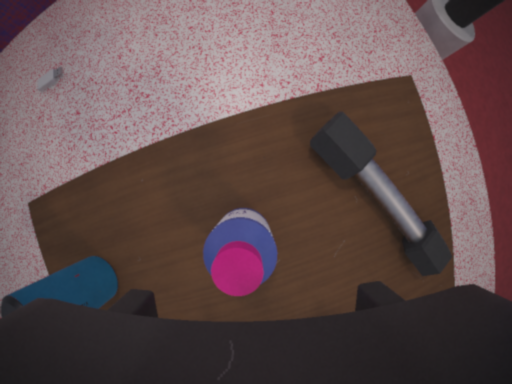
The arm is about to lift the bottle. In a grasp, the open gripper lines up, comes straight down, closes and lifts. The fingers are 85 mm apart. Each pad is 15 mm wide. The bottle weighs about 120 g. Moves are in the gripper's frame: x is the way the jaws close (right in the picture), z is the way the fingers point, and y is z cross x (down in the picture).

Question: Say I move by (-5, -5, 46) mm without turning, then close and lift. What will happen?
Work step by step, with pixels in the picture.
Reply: Open fingertips: (174, 262) and (317, 259)
Their height above the table: 95 mm
Way in: clear.
The fingers overlap it by 12 mm from their tips.
Width at the pads: 27 mm
Once gripped, the pads press on it head-on.
Weight: about 120 g
Center of mass: (241, 245), 2 mm horizontally from the middle of where it's gripped
The pads can hold that.
Answer: It's held firmly, and lifts cleanly.

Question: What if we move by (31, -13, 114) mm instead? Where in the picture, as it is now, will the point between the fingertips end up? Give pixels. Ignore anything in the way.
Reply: (290, 226)

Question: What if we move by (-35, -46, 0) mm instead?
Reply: (161, 198)

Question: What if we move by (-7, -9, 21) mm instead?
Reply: (240, 270)

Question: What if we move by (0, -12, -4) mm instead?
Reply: (255, 285)

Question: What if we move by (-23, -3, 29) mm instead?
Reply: (210, 276)

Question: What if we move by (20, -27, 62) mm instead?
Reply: (285, 220)

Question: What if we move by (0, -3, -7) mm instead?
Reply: (256, 310)

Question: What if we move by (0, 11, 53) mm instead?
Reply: (255, 282)
